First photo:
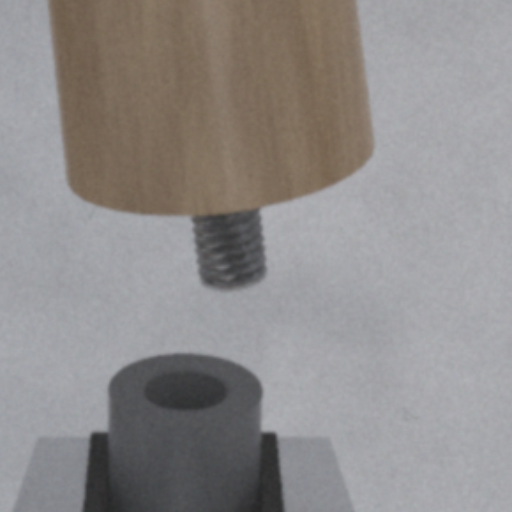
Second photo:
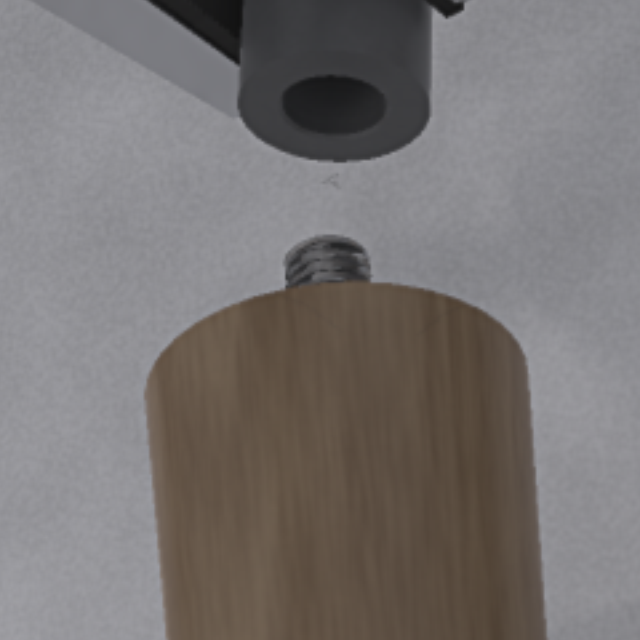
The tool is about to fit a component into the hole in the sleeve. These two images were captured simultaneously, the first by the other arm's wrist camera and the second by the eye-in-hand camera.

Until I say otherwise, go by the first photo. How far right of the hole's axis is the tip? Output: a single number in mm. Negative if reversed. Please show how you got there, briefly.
Tip at (233, 278), hole at (185, 388)
Gap along the axis ≈ 11.3 mm
Pushed straight in, it lands at (230, 366)
Its miss has a component of 44.9 px right
Scale that way ≈ 8.74 px/mm
Offset = 44.9 / 8.74 = 5.1 mm
Answer: 5.1

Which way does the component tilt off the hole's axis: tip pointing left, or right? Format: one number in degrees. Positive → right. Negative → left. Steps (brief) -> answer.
Tip at (233, 278)
20 mm back along its center line: (213, 109)
If it were straight, that would be at (238, 108)
The difference has a component of 24.7 px left
At about 9.31 px/mm, that's 24.7 / 9.31 = 2.7 mm
Its rear end leans asin(2.7 / 20) = 8° that way, so its tip points right
Answer: 8

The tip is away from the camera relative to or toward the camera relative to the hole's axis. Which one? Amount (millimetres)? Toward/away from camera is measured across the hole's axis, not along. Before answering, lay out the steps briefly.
The first photo: tip at (233, 278), hole at (185, 388)
The second photo: tip at (326, 258), hole at (334, 108)
Let g be the gap along the axis, d the offset away from the first photo's camera, and s the offset to the right in the first photo
s ≈ 5.1 mm
In the first photo it looks 12.5 mm out along the axis: 0.88 g + 0.48 d - 0.01 s = 12.5
In the second photo it looks -0.1 mm across the axis (right is positive): 0.67 d - 0.74 s = -0.1
Solving: g = 11.3 mm, d = 5.5 mm
Answer: 5.5 mm away
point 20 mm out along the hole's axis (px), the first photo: (188, 224)
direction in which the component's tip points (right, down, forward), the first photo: [0.12, 0.91, 0.41]
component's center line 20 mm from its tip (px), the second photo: (341, 445)
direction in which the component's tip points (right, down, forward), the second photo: [-0.08, -0.85, 0.51]
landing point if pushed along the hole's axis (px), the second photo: (331, 154)
